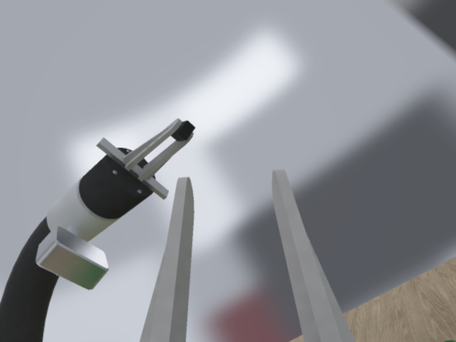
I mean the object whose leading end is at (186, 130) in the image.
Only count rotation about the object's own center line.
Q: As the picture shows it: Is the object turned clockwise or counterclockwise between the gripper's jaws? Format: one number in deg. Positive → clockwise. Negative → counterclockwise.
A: -4
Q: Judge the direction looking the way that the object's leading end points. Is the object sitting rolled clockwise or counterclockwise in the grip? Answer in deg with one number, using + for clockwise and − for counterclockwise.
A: 4
